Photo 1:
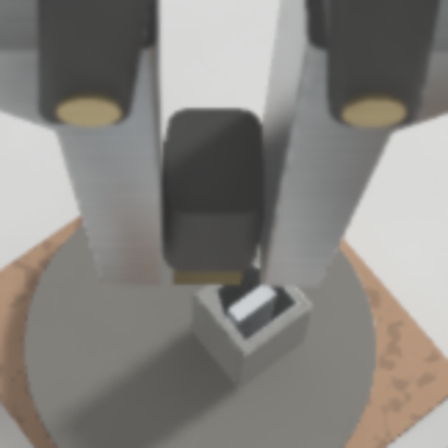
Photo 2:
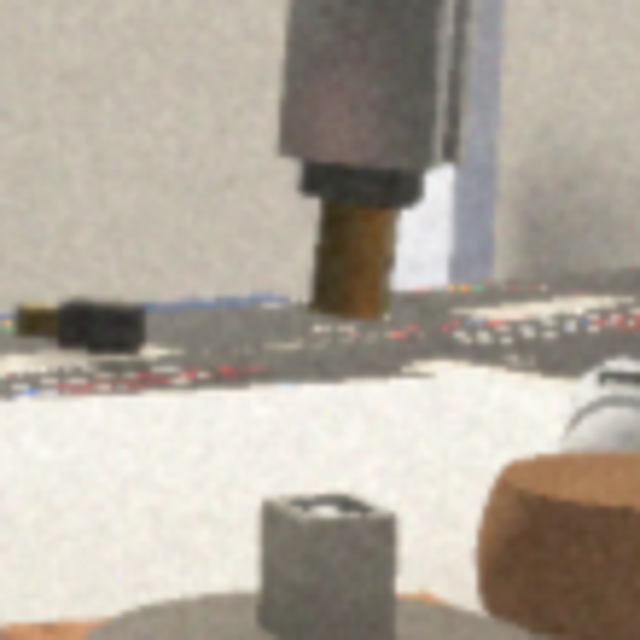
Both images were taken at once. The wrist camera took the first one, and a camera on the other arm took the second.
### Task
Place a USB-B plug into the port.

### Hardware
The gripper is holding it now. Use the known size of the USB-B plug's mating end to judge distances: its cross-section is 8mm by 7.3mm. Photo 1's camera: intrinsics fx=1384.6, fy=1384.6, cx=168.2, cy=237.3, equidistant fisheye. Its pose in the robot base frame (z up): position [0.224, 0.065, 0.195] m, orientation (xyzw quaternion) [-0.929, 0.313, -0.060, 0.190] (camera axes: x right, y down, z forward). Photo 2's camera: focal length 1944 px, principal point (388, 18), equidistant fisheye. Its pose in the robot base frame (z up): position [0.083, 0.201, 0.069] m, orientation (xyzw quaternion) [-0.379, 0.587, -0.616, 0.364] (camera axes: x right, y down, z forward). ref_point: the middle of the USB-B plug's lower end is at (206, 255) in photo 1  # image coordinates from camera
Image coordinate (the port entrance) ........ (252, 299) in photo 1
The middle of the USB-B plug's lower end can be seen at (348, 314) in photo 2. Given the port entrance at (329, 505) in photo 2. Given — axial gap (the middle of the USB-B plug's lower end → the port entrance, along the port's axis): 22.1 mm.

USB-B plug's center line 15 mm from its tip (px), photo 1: (210, 211)
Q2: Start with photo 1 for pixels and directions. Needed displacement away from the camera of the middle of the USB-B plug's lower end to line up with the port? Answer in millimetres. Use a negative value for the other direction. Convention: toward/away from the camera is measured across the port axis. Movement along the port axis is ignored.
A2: 3.3
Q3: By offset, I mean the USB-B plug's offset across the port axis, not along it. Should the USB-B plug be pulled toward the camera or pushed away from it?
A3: pushed
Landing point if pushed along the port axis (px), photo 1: (203, 318)
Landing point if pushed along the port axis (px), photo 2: (340, 520)
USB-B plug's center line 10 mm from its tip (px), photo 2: (358, 220)
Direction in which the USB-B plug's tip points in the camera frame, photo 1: [0.00, 0.33, 0.94]
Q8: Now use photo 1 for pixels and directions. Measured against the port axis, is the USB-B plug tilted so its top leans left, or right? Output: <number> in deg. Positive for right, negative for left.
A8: 1
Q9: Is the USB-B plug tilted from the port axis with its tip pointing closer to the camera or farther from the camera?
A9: Farther
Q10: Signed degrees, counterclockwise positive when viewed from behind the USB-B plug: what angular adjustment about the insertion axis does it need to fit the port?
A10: +37
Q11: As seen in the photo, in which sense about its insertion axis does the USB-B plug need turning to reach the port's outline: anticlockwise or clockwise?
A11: anticlockwise
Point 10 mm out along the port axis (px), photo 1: (256, 272)
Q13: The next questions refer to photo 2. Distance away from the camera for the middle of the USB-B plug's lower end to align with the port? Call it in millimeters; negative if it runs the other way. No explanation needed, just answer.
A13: 7.1
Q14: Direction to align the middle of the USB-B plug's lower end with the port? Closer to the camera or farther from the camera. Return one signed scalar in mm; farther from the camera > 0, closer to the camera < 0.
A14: 7.1
